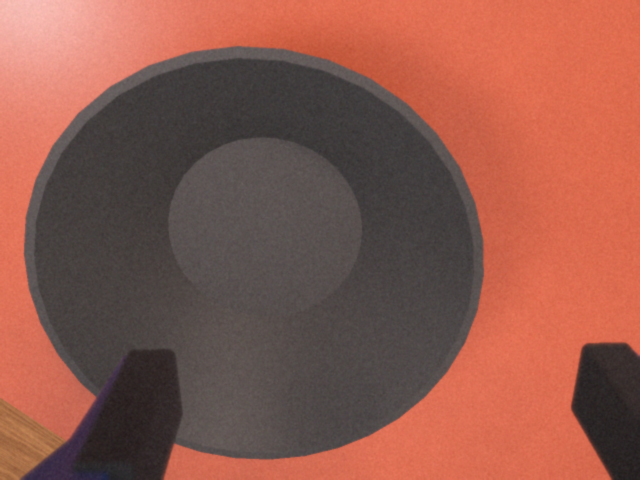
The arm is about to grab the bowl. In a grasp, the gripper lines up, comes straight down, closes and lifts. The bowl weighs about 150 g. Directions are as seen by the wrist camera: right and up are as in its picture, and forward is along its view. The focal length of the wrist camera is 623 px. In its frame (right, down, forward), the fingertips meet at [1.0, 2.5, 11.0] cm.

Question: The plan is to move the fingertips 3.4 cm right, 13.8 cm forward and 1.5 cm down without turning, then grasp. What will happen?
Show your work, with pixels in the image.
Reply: Open fingertips: [342, 340] and [517, 337]
Their height above the table: 3.3 cm
Way in: clear.
The fingers overlap it by 1.7 cm from their tips.
Width at the pads: 2.4 cm
Once gripped, the pads press on it about 25° from head-on.
Weight: about 150 g
Center of mass: [262, 249], 7.3 cm horizontally from the middle of where it's gripped
That's more twist than the pads can resist.
Answer: It swings in the fingers, since they grip too far from its center of mass.
